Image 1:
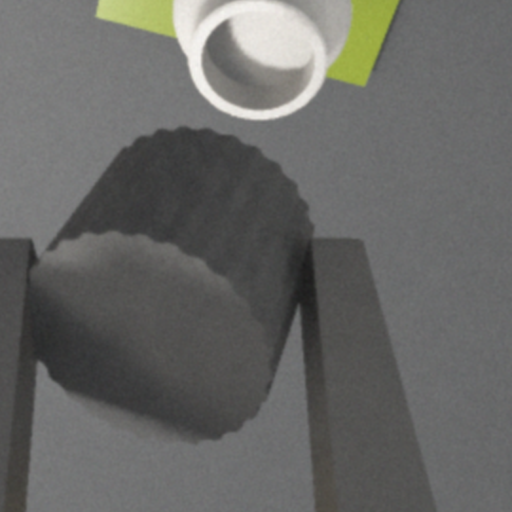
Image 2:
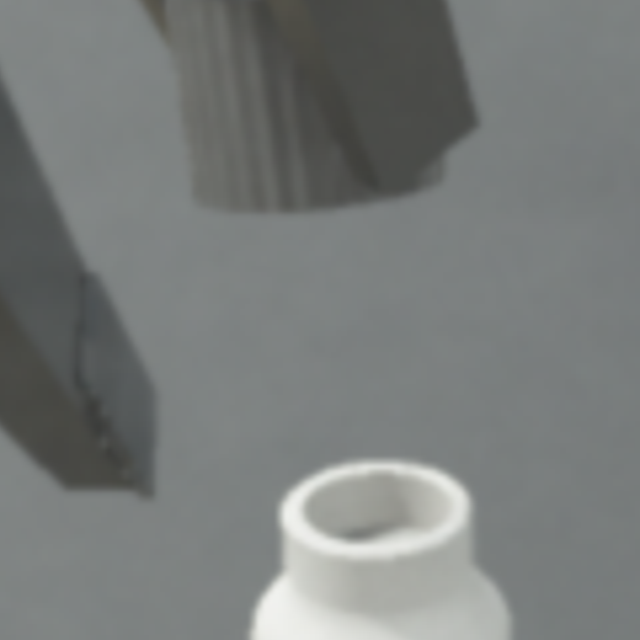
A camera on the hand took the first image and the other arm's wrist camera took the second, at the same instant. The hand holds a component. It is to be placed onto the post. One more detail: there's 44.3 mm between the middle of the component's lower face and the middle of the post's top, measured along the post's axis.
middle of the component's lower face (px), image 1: [204, 225]
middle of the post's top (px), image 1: [257, 62]
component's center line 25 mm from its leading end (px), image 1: [142, 342]
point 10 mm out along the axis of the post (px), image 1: [255, 90]
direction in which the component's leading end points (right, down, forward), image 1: [0.33, -0.43, 0.84]
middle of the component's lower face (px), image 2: [321, 187]
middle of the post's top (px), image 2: [377, 506]
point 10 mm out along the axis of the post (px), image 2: [374, 440]
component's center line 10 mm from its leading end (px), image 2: [311, 107]
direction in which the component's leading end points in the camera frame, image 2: [0.08, 0.93, 0.36]
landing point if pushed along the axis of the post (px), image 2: [338, 495]
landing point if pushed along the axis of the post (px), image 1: [225, 71]
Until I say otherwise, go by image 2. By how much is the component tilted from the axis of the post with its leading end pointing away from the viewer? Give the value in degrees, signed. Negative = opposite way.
-11.8
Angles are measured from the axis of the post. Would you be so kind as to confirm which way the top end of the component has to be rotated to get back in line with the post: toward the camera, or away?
Toward
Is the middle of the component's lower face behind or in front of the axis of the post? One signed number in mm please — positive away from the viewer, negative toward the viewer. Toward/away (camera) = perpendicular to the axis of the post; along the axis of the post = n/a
3
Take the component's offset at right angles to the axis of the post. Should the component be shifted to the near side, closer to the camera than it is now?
Yes
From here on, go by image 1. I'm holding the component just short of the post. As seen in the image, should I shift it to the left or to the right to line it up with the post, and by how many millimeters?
To the right, 6 mm
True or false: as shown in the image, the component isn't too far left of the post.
False
